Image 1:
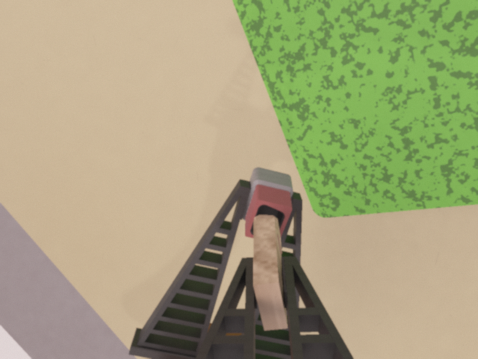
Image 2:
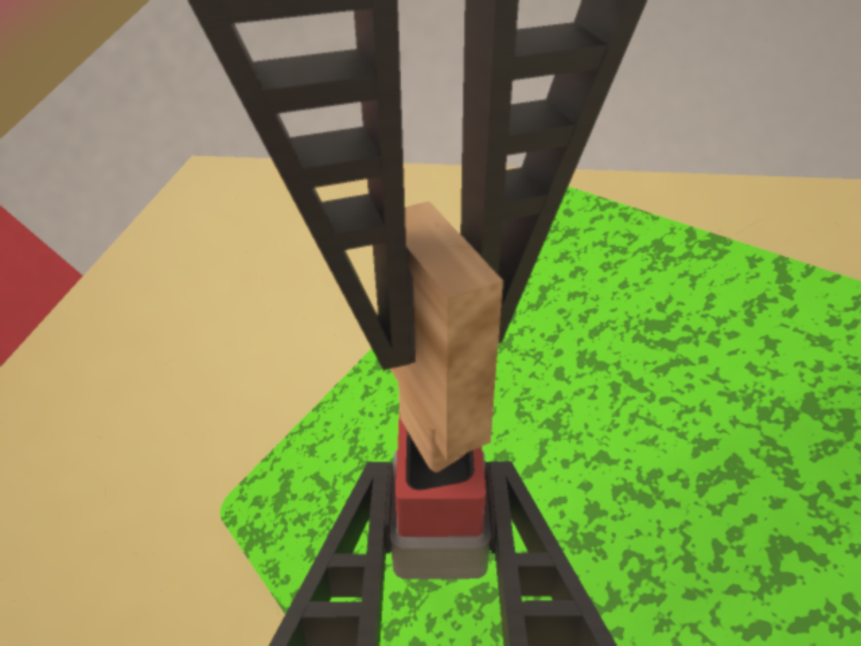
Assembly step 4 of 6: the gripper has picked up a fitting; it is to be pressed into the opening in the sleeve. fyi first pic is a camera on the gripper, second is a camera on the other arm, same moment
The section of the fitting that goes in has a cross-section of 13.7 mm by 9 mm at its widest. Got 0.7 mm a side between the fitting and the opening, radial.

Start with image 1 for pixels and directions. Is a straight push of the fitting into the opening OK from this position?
No. Twist the fitting 25 degrees clockwise, as seen from its rear end. Then slide it straight in.
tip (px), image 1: (267, 223)
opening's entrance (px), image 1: (267, 222)
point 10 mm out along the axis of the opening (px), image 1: (268, 238)
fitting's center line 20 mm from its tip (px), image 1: (269, 258)
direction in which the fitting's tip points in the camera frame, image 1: [0.04, -0.53, 0.85]
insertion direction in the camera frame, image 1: [0.03, -0.53, 0.85]
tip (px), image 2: (438, 445)
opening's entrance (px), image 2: (439, 450)
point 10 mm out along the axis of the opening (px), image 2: (439, 412)
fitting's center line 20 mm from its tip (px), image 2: (438, 362)
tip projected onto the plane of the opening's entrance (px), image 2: (438, 449)
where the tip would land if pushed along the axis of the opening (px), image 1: (267, 221)
